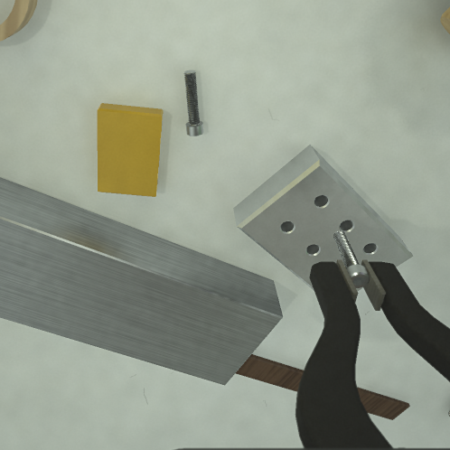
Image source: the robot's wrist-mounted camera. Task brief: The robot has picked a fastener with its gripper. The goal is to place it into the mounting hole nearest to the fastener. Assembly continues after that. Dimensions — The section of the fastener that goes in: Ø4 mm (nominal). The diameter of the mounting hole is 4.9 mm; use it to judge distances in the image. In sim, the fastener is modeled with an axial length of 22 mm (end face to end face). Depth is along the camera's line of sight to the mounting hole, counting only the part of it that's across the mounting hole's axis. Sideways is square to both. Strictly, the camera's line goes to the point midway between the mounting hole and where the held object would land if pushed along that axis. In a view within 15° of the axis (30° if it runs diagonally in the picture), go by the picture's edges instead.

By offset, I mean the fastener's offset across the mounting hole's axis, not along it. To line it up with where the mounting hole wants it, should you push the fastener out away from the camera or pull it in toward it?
Pull in
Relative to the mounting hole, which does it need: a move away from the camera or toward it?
toward
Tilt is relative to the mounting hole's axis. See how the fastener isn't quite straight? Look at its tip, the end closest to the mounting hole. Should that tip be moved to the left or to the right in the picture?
Left
